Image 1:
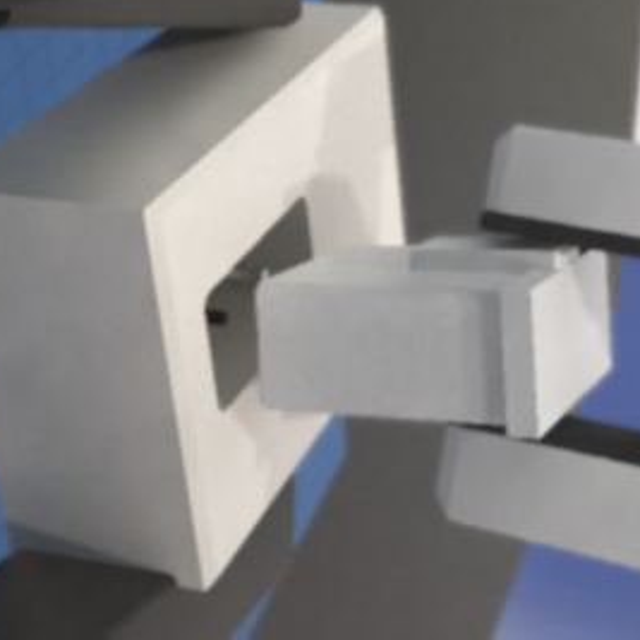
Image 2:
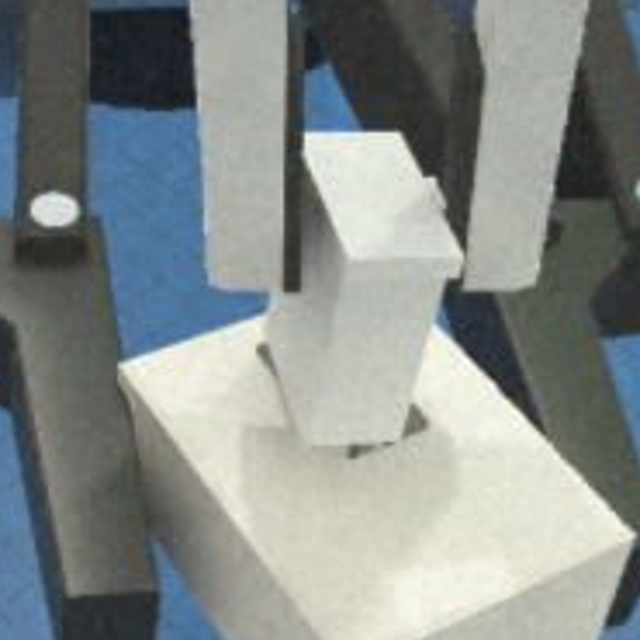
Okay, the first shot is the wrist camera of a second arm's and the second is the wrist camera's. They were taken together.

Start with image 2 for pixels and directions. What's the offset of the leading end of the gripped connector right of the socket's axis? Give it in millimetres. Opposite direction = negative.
-1.0
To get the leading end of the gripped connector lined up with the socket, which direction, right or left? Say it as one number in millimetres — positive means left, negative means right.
-1.0
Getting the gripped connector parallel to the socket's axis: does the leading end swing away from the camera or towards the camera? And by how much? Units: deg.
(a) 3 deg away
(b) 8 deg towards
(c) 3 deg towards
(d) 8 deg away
a
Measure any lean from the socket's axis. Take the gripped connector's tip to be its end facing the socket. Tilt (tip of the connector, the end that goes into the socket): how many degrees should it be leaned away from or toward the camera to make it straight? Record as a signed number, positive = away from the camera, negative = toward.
3°
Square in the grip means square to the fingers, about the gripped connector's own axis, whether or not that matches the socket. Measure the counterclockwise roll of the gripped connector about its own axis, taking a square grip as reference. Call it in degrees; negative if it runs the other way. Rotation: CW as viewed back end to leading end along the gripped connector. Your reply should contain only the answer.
+13
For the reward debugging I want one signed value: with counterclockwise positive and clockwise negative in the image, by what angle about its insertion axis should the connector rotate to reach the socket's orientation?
18°
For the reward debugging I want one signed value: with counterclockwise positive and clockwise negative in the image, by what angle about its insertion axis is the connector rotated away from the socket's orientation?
-18°
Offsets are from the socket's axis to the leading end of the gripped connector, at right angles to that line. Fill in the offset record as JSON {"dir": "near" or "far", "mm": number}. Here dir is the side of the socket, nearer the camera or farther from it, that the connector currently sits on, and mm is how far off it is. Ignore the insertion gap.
{"dir": "near", "mm": 2.5}
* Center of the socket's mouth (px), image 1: (264, 298)
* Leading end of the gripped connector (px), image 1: (308, 321)
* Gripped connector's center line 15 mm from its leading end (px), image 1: (509, 329)
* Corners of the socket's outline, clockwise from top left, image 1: (305, 190), (318, 298), (219, 418), (201, 299)
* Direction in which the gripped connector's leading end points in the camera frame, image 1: [-0.93, 0.04, 0.36]
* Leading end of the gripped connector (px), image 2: (329, 384)
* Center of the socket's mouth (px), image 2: (341, 385)
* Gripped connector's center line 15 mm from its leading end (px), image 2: (364, 239)
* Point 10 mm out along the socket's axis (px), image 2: (353, 297)
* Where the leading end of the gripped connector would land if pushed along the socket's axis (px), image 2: (326, 404)
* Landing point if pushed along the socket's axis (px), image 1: (277, 317)
